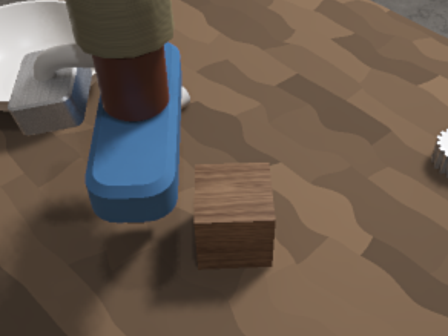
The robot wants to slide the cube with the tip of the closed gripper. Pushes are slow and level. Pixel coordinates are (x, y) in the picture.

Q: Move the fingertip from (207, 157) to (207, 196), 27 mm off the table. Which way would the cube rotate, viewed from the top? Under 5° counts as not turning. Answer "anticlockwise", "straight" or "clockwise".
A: anticlockwise
